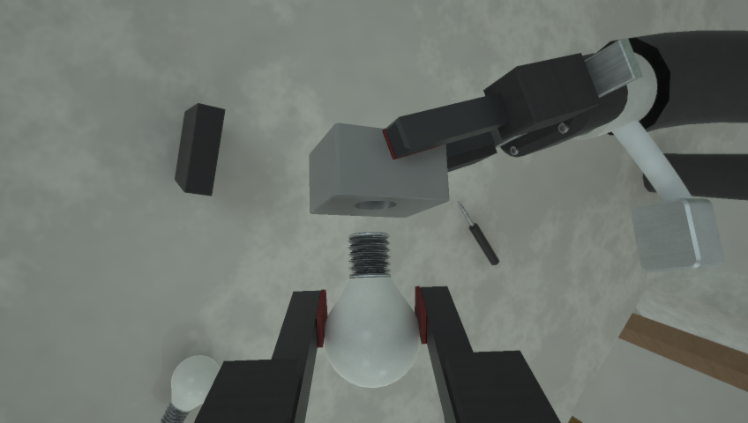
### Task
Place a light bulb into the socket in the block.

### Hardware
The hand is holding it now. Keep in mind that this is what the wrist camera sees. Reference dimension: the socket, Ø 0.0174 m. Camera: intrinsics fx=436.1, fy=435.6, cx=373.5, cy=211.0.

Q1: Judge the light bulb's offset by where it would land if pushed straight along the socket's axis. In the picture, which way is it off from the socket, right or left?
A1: left
